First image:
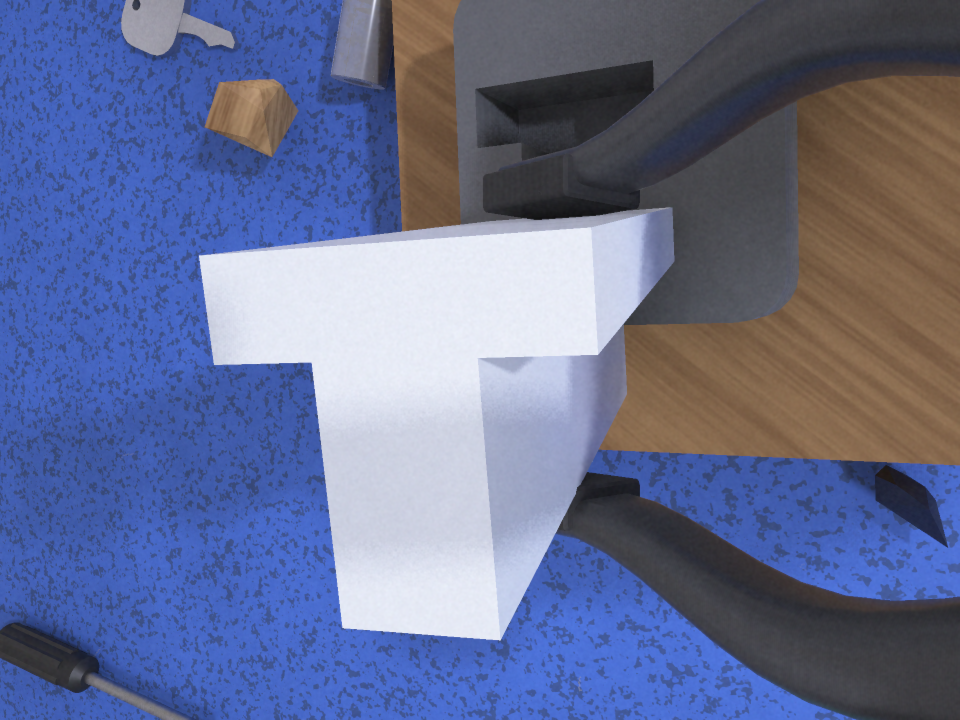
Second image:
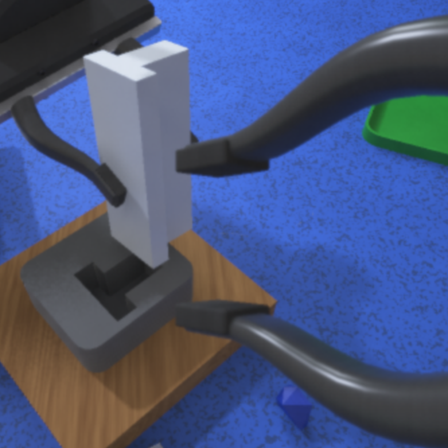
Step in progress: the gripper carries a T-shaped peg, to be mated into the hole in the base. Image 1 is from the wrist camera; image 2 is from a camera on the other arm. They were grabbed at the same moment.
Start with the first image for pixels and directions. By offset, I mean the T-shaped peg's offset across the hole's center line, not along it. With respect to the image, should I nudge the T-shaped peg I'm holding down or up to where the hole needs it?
up

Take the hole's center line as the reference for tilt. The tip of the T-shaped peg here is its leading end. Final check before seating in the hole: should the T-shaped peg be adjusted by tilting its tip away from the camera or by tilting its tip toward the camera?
It should be adjusted by tilting its tip 10° toward the camera.

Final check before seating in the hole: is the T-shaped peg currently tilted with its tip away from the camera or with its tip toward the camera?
It is tilted with its tip 10° away from the camera.

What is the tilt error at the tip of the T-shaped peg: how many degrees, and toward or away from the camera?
10° away from the camera

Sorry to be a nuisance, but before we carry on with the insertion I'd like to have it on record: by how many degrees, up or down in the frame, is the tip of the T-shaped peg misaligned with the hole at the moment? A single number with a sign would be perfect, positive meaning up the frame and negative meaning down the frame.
+4°

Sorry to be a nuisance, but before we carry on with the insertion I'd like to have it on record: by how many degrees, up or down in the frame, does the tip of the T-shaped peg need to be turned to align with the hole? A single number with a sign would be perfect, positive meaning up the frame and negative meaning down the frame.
-4°

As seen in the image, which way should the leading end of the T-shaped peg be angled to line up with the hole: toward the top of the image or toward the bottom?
bottom

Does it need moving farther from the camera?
Yes.

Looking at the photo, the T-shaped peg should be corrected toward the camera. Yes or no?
No
